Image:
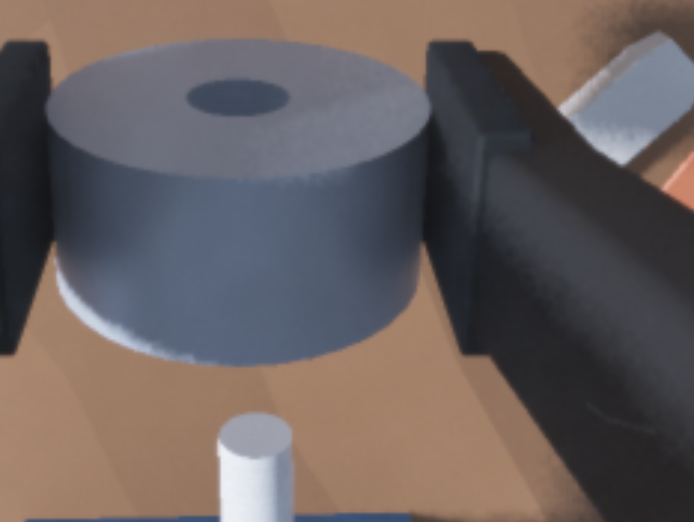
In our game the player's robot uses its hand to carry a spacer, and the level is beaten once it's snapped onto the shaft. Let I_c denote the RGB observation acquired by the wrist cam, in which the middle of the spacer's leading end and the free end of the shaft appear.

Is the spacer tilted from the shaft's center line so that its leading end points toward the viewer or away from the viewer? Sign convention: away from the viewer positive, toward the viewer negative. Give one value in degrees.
2
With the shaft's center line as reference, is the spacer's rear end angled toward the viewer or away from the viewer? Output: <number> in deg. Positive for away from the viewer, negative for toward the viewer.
-2
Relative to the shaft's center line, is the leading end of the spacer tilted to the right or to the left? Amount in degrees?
1° left
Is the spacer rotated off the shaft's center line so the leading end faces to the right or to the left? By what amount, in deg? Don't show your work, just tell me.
1° left
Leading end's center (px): (238, 261)
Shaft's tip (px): (255, 435)
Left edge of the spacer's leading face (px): (59, 262)
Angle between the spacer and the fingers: 90°
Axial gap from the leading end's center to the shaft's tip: 25.2 mm
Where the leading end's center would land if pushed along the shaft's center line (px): (243, 436)
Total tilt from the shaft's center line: 2°
